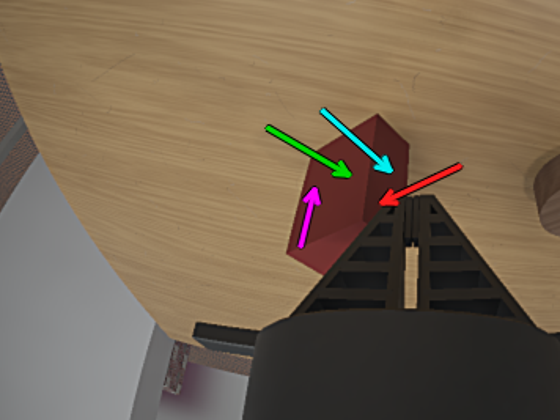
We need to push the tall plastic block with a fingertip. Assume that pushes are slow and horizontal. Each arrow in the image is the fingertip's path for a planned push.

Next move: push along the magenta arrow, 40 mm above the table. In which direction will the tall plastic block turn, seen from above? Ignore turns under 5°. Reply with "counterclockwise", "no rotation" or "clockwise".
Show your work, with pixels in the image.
The push goes from [300, 246] to [314, 189].
In the image, it goes mostly up.
The center of mass is at [351, 195]. Projected to the push's height, it's at [349, 207].
The push's line passes left of the center of mass.
Pushing up, left of the center of mass, turns it clockwise.
Answer: clockwise
